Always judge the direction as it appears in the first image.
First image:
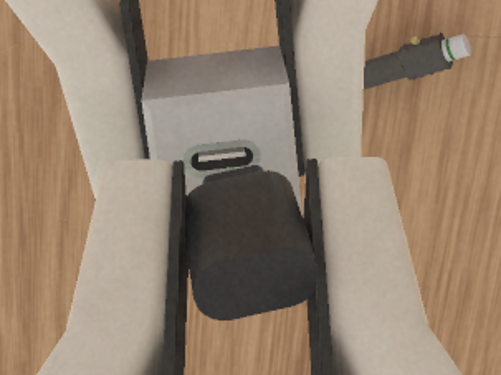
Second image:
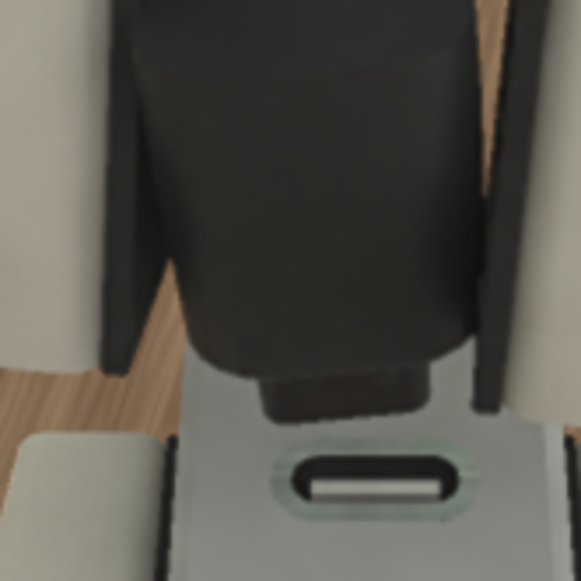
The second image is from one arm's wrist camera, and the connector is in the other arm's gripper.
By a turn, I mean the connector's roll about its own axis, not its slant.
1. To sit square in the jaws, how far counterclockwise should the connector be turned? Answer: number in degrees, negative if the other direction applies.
-10

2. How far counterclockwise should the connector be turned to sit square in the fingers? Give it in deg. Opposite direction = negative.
-10

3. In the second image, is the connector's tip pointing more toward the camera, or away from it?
Away

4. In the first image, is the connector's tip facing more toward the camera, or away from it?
Away
